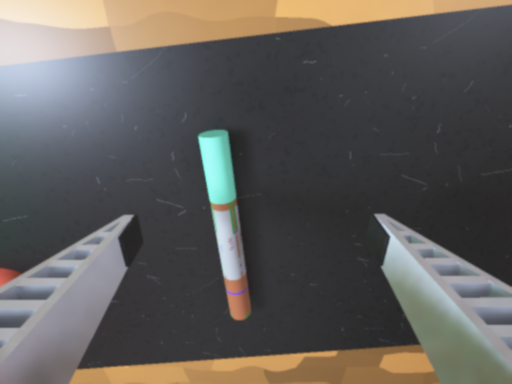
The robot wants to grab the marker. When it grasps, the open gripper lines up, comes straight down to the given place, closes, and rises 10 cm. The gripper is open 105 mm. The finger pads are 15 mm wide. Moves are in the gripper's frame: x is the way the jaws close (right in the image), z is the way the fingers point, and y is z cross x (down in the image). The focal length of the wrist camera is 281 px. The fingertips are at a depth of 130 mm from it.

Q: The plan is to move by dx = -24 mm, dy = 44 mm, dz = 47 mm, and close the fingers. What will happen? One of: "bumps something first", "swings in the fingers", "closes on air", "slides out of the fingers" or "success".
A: success

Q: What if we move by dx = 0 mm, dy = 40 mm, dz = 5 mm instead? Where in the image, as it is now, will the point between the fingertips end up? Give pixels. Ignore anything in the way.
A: [254, 284]

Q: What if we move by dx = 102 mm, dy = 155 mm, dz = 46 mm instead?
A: [373, 348]

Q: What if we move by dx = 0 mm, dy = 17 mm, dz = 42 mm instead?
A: [254, 213]

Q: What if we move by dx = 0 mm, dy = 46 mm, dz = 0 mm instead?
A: [254, 300]
